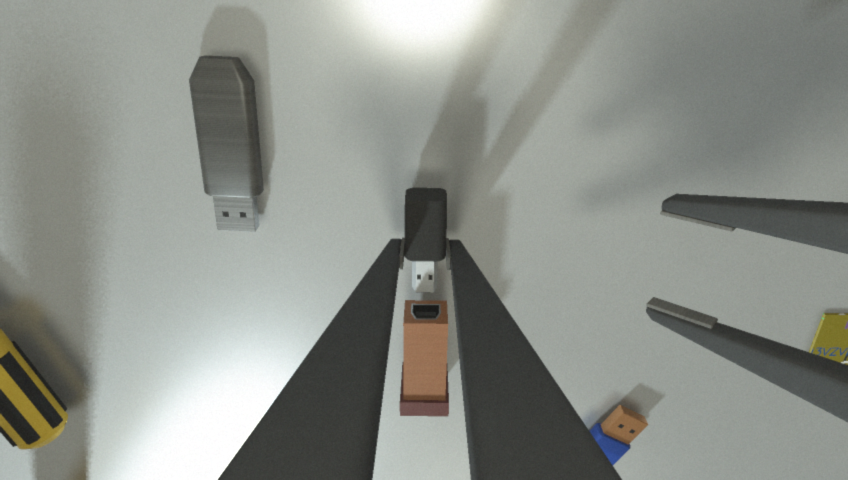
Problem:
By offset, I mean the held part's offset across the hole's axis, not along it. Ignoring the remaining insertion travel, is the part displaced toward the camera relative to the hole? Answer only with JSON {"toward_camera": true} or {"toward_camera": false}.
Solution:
{"toward_camera": false}
